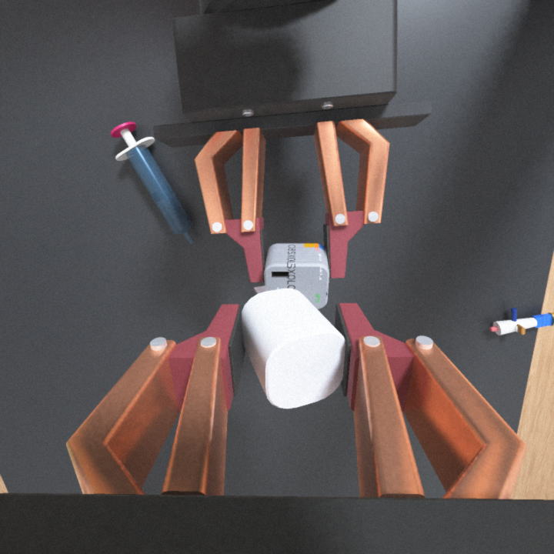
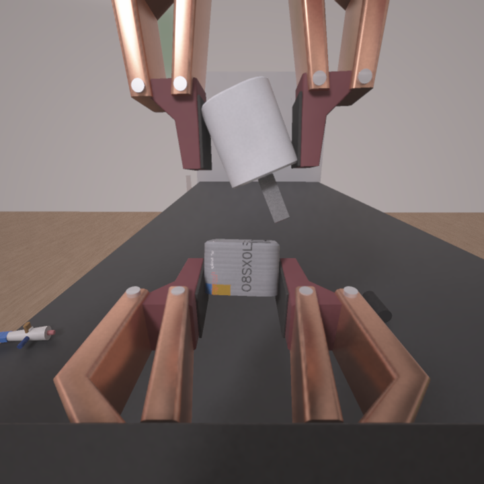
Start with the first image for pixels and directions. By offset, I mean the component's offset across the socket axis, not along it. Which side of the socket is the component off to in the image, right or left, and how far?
Left, 8 mm
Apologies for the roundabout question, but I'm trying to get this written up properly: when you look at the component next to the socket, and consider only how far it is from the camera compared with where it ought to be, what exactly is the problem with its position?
It's too far from the camera
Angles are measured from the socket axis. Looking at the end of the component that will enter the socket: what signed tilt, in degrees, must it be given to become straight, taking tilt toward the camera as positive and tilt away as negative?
13.0°
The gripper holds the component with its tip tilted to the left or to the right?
The tip is tilted to the left.
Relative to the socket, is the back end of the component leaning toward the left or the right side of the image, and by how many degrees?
Toward the right side, 21.8 degrees
